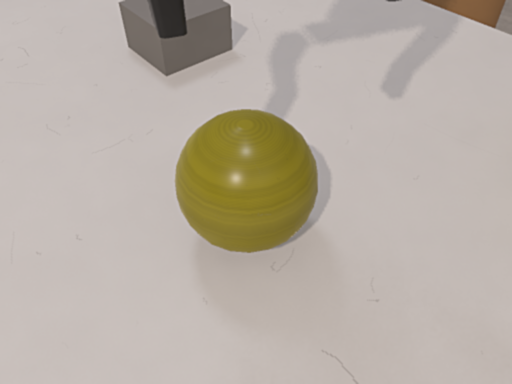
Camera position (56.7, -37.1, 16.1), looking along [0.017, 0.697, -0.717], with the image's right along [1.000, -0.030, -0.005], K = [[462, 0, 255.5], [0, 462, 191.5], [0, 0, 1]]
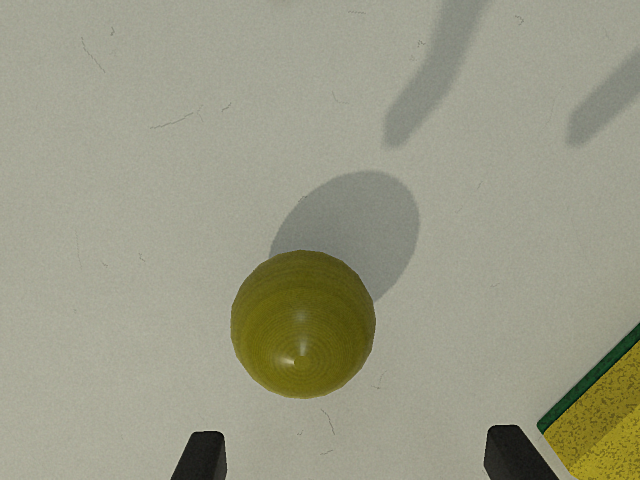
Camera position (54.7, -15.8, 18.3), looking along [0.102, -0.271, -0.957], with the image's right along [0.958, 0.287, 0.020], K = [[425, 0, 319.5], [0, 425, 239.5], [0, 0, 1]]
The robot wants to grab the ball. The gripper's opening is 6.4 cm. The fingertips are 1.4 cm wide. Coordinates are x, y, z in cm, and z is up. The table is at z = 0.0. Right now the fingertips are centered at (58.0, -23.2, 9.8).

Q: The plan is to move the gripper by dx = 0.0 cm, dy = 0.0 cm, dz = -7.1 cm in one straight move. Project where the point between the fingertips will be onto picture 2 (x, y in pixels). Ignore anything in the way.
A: (338, 317)

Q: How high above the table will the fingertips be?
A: 2.7 cm

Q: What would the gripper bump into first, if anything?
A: The ball

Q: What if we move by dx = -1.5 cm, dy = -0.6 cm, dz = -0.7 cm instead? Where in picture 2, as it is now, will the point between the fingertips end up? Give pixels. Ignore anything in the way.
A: (291, 438)

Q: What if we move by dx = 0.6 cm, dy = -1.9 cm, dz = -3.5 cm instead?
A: (343, 420)

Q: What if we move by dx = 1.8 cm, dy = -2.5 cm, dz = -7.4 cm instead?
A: (359, 375)

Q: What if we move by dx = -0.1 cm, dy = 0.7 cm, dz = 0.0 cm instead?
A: (362, 429)
